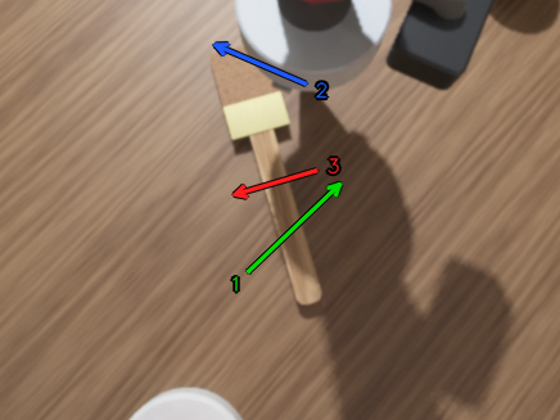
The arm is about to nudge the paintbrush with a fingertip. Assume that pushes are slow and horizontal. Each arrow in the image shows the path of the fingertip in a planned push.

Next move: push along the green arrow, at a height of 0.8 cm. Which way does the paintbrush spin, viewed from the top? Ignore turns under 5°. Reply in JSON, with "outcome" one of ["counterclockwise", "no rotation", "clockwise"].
{"outcome": "counterclockwise"}
